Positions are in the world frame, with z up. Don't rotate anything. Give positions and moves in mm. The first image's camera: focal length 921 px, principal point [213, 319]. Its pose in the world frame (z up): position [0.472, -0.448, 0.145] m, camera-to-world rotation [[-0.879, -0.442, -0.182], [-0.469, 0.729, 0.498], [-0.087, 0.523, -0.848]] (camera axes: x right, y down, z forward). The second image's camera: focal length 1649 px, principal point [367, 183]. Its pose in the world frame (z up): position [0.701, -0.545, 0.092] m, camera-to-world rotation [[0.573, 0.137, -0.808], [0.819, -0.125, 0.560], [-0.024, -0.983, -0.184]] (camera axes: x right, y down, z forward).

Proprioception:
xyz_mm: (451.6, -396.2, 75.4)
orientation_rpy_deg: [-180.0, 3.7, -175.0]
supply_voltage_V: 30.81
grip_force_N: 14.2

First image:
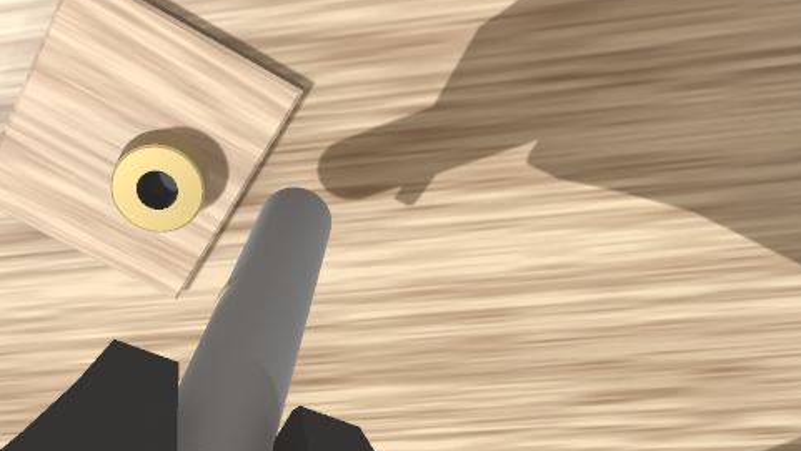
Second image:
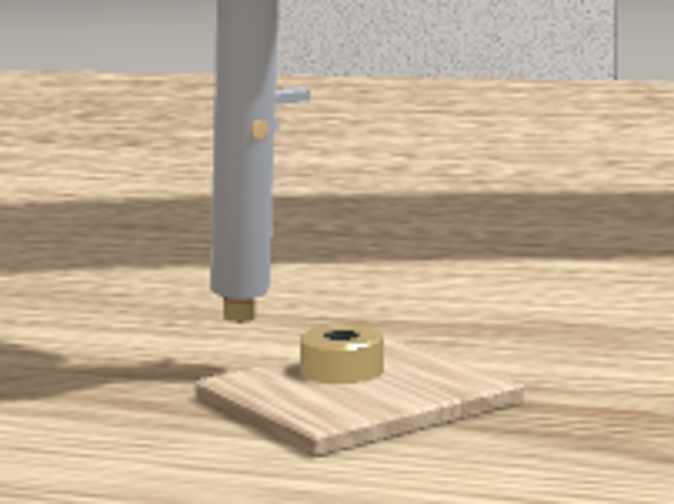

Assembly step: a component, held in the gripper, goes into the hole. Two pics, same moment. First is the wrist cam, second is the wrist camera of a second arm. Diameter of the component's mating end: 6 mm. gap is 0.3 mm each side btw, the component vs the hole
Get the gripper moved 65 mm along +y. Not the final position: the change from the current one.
(0.0, 65.0, 0.0)
